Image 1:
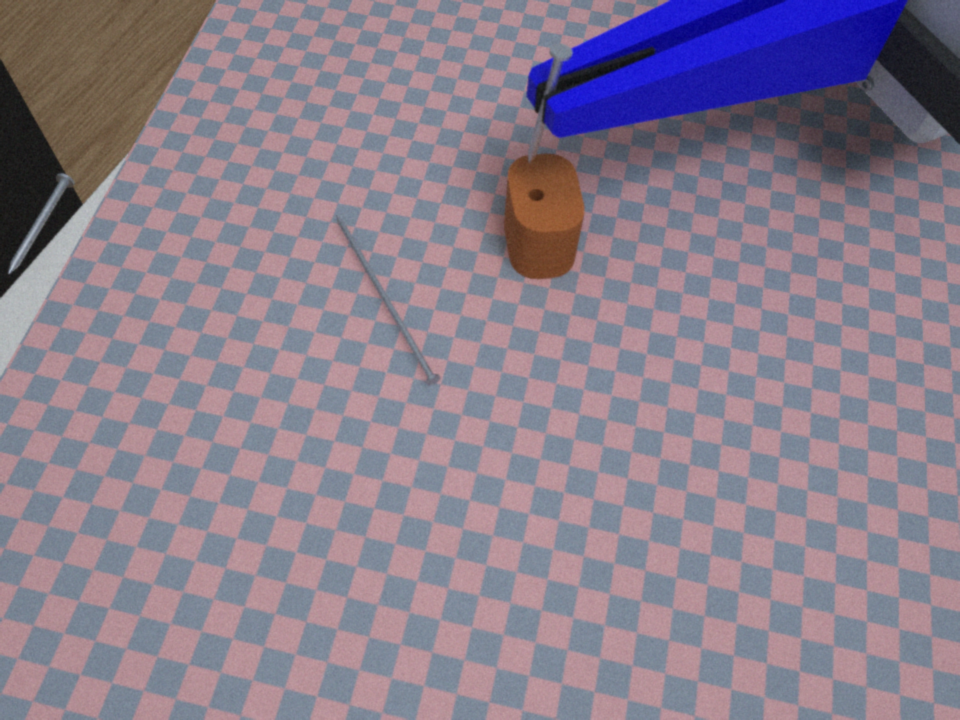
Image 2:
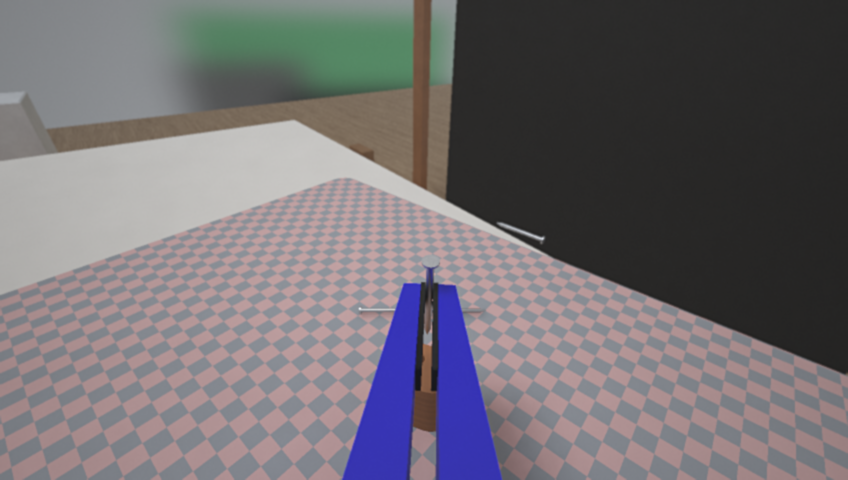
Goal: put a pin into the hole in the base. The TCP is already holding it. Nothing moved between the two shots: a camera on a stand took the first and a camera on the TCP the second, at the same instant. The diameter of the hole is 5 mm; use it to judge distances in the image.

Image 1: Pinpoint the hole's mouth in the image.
(536, 194)

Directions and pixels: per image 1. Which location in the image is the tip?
(529, 163)

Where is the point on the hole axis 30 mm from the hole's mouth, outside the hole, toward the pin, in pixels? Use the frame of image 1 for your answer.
(544, 127)

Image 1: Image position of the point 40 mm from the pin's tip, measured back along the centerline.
(559, 57)

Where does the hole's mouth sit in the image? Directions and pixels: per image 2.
(419, 358)

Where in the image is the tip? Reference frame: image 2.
(427, 334)

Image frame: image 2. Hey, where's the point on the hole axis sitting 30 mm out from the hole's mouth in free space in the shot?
(420, 305)

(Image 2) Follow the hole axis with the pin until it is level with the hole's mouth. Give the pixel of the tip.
(426, 354)

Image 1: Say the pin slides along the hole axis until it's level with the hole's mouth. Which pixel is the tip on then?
(526, 189)

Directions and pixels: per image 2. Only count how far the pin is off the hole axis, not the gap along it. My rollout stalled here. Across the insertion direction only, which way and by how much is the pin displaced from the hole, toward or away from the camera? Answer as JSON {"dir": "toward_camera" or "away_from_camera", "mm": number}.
{"dir": "away_from_camera", "mm": 2}

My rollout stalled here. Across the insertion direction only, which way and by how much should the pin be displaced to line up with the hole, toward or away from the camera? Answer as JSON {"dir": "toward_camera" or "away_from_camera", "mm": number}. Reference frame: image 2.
{"dir": "toward_camera", "mm": 2}

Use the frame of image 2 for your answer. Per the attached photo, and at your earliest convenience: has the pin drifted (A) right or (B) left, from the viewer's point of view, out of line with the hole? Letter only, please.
A

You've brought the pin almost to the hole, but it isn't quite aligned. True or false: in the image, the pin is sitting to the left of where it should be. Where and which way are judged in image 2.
False

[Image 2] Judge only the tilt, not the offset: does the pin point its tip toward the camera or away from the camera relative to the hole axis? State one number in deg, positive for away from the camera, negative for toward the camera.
9

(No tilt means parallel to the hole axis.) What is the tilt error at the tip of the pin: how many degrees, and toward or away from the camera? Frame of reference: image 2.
9° away from the camera

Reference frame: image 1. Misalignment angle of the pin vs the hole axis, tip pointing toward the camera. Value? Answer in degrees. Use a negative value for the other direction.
5
